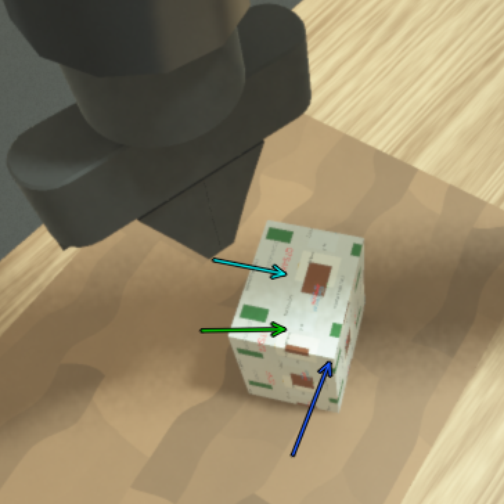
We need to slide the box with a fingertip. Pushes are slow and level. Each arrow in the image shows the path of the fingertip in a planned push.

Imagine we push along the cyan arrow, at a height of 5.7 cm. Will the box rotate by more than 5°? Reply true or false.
true

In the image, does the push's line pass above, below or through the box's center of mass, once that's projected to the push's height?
Above it

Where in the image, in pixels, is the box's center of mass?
(304, 319)

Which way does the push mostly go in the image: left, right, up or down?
right

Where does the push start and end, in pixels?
From (214, 260) to (284, 273)
